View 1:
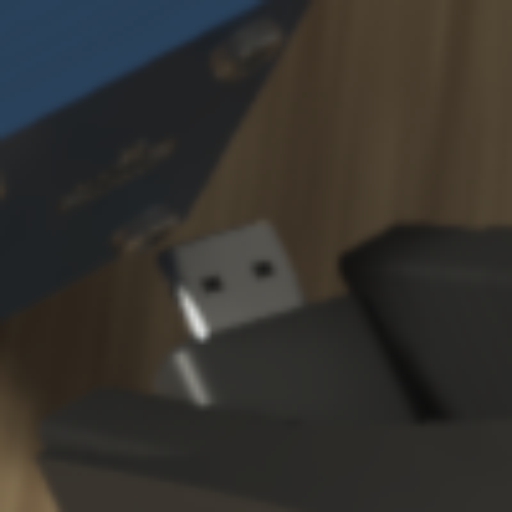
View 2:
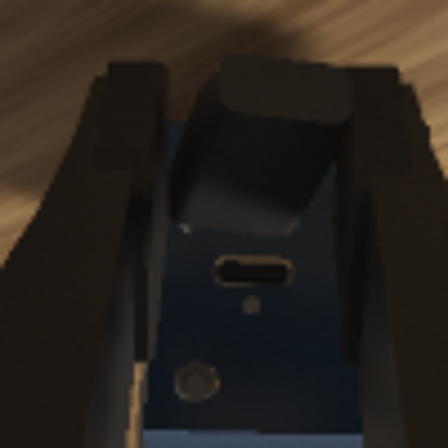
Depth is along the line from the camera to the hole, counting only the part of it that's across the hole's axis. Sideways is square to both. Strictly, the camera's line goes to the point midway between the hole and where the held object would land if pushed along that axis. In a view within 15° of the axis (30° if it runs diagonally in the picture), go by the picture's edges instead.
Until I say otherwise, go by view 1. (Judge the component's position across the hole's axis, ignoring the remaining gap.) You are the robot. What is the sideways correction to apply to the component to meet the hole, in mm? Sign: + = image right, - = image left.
-3 mm
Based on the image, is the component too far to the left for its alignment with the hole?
No
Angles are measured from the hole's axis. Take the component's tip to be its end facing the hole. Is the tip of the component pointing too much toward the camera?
No
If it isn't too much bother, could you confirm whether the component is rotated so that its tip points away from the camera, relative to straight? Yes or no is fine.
Yes
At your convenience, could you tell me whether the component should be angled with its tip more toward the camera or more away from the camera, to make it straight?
Toward
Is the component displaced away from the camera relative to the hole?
Yes
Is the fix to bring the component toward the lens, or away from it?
Toward the lens, 4 mm.
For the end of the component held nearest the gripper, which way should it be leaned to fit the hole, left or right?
right
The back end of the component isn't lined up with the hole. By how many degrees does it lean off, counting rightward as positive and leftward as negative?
-11°
